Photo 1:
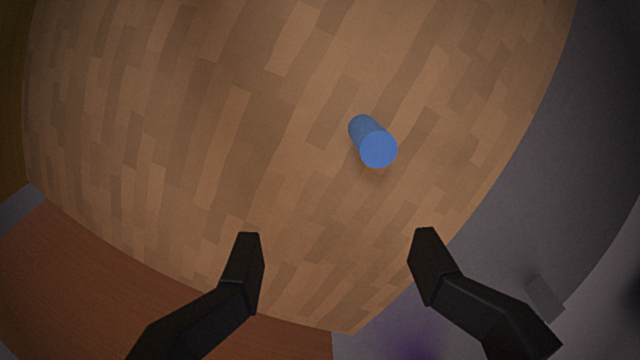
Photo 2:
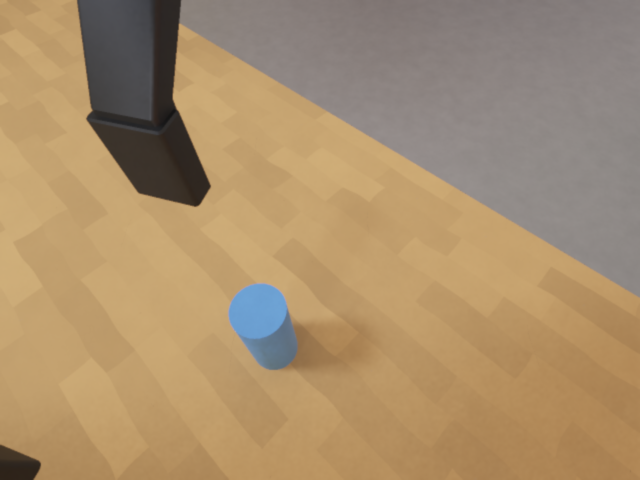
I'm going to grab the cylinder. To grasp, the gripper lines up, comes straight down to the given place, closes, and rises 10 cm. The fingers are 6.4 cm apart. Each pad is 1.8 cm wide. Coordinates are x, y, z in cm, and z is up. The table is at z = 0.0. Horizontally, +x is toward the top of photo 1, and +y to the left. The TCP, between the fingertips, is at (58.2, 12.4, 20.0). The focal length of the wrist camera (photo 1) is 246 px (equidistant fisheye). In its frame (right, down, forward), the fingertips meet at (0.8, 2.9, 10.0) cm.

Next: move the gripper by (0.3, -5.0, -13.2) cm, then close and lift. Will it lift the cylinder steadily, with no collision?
Yes
